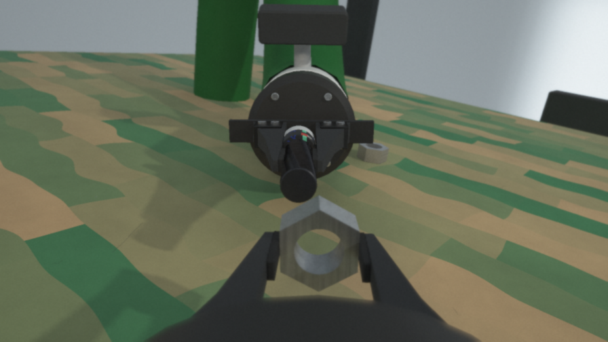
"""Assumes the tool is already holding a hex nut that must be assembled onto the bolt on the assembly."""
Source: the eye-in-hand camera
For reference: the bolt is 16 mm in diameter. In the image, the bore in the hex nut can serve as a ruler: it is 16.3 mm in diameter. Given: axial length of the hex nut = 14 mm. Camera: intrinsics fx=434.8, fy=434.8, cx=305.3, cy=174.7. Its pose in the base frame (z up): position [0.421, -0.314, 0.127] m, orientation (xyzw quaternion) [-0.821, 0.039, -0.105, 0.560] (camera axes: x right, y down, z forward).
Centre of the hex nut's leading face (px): (318, 234)
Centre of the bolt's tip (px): (298, 185)
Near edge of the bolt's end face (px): (297, 169)
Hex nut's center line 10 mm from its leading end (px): (319, 247)
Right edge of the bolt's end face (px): (315, 184)
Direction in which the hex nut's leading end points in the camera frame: [0.00, -0.30, 0.95]
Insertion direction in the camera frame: [-0.02, -0.29, 0.96]
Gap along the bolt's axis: 30.1 mm
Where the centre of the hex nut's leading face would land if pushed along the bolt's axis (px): (315, 204)
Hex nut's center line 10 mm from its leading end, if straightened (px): (319, 246)
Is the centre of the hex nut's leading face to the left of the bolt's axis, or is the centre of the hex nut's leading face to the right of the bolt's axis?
Right
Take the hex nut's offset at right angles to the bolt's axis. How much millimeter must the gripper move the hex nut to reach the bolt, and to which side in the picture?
6.5 mm to the left
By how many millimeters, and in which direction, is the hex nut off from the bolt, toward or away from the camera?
8.5 mm away from the camera
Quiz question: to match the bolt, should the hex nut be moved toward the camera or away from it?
Toward it
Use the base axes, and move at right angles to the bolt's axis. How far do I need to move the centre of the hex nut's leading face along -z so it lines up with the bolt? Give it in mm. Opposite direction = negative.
-7.1
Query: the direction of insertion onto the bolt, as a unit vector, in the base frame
[0.18, 0.98, -0.07]
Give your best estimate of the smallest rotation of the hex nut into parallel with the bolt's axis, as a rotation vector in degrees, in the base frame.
[-1, 0, 1]
